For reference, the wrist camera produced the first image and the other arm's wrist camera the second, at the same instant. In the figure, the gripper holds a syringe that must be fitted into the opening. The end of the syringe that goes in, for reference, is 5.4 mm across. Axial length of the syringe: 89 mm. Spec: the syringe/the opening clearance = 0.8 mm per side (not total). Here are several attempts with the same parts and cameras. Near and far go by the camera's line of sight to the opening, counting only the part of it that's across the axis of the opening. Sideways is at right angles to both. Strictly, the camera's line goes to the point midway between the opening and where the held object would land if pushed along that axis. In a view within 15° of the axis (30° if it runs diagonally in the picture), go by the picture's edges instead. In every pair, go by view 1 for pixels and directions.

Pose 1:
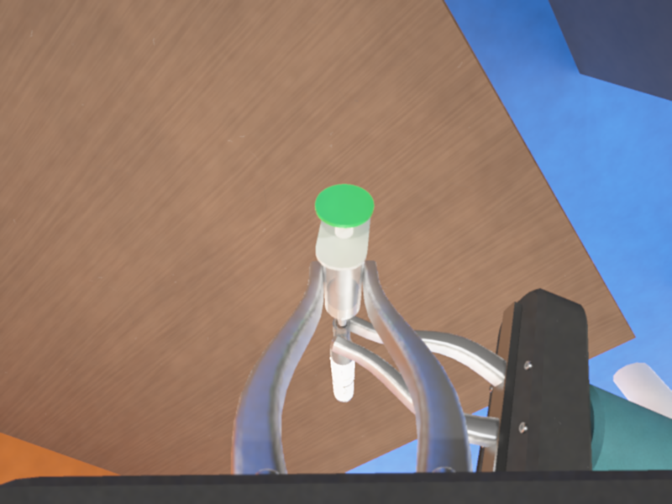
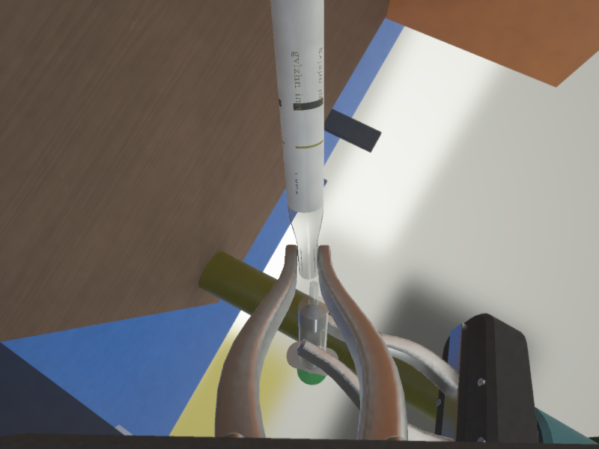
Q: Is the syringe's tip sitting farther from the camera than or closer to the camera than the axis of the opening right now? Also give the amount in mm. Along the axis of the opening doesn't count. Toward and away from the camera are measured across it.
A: 3 mm closer
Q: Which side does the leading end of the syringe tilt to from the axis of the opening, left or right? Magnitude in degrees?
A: 1° left
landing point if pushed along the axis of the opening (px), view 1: (342, 328)
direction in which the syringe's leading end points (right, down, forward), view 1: [0.00, 0.63, 0.78]
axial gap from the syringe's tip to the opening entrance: 7 mm

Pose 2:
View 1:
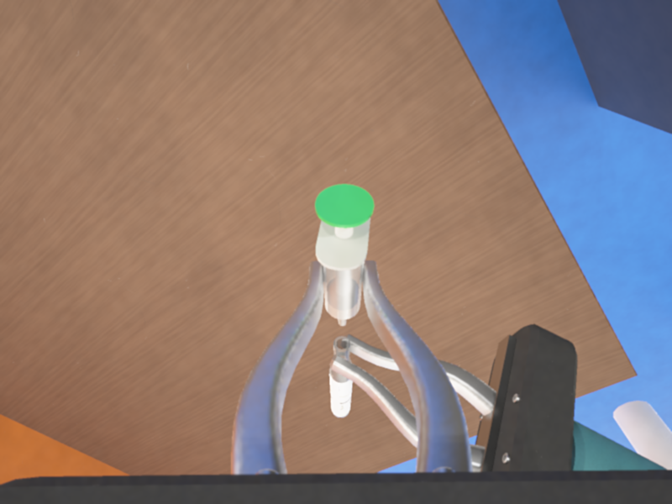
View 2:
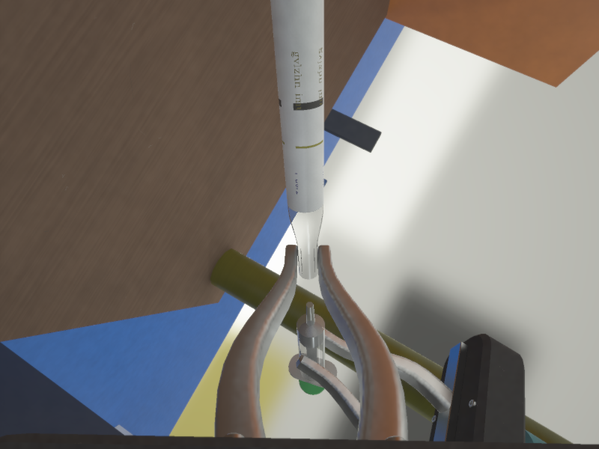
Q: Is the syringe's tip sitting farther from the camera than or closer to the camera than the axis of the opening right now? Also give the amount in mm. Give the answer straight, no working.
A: 0 mm
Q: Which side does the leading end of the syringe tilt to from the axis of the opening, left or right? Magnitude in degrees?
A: 0°
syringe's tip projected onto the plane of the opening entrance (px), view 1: (341, 343)
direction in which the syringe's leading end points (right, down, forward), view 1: [0.00, 0.63, 0.78]
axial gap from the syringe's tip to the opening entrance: 27 mm

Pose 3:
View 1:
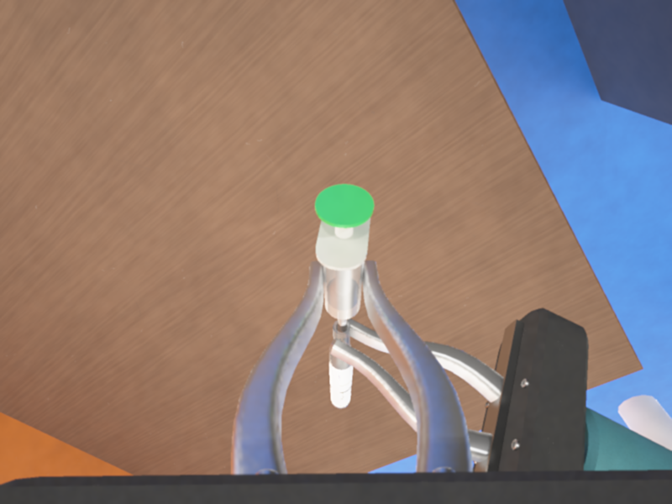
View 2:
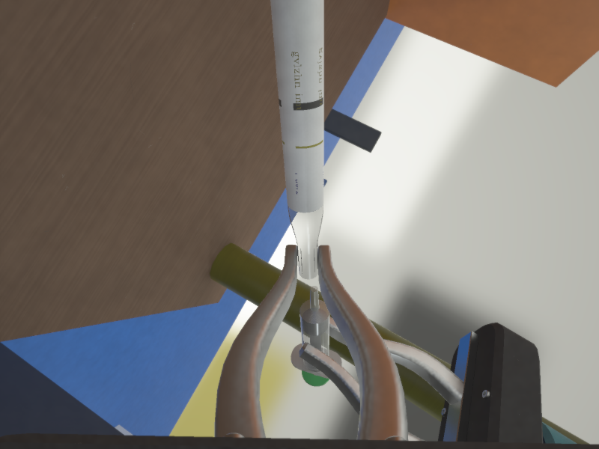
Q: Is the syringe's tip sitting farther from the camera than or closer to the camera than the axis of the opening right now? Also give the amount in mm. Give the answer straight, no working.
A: 3 mm closer
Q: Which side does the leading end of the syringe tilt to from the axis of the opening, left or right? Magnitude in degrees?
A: 0°
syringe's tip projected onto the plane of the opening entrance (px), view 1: (342, 332)
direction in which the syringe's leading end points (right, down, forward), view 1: [0.00, 0.63, 0.78]
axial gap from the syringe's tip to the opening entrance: 11 mm

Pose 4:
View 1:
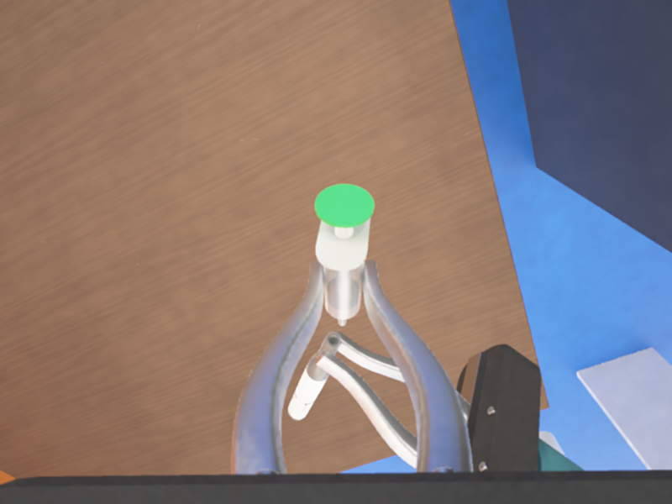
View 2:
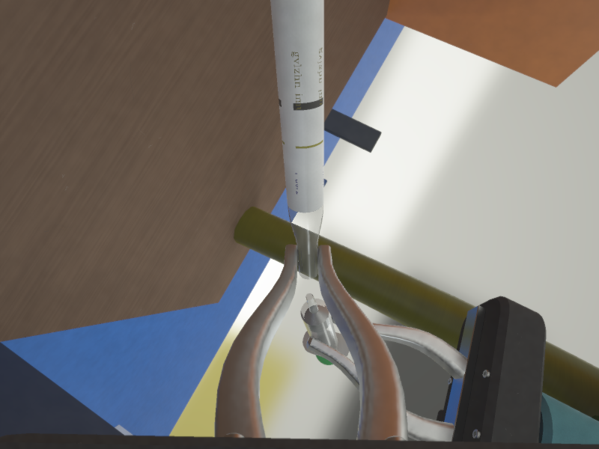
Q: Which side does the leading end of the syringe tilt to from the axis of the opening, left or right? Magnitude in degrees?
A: 12° right
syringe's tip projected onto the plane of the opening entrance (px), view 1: (333, 339)
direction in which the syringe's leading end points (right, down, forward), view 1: [0.00, 0.63, 0.78]
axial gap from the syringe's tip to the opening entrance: 20 mm
